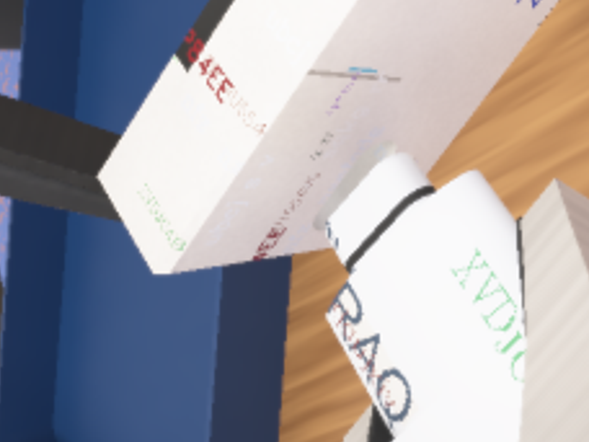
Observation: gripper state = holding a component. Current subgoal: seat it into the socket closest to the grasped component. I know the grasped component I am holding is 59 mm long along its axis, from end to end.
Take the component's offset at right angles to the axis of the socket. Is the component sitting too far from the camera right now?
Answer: No
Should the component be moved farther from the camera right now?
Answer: Yes
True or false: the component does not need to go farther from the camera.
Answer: False
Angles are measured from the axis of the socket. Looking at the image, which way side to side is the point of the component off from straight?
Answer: Right
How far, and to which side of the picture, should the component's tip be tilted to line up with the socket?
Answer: 5° to the left
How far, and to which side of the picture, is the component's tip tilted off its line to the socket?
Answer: 5° to the right
